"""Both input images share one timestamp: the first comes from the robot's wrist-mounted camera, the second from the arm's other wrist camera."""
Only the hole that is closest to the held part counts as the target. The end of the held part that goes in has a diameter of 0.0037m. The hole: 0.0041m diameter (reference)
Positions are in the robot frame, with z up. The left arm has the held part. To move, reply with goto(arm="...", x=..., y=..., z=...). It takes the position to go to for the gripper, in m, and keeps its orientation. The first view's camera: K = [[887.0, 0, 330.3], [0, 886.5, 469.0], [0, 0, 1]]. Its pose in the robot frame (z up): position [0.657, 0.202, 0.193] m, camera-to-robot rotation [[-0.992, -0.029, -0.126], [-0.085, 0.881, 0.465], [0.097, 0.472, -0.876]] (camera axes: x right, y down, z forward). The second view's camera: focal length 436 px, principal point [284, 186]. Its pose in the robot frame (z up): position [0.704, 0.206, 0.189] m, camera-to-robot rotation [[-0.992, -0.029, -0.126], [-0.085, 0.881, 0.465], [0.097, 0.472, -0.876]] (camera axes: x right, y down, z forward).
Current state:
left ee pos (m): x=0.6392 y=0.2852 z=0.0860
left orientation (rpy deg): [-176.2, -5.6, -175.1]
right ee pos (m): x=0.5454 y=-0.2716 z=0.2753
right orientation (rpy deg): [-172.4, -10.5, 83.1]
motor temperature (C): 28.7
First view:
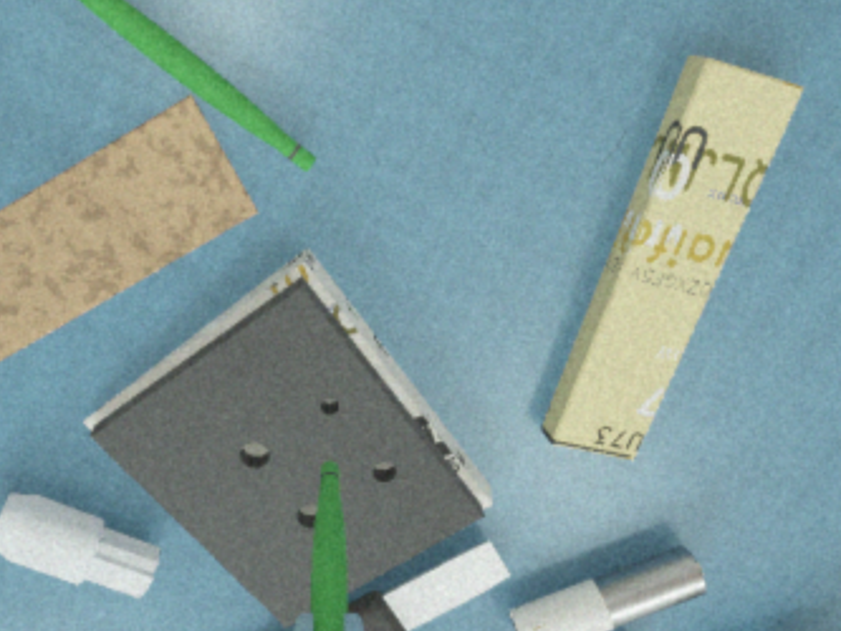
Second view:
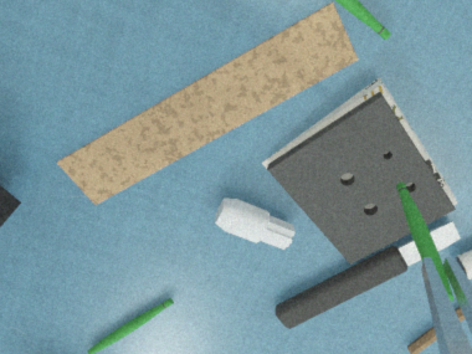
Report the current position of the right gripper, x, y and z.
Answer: x=0.5454 y=-0.2716 z=0.2753
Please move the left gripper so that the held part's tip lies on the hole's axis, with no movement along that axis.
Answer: goto(arm="left", x=0.6392, y=0.2853, z=0.0860)
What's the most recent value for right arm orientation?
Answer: [-172.4, -10.5, 83.1]
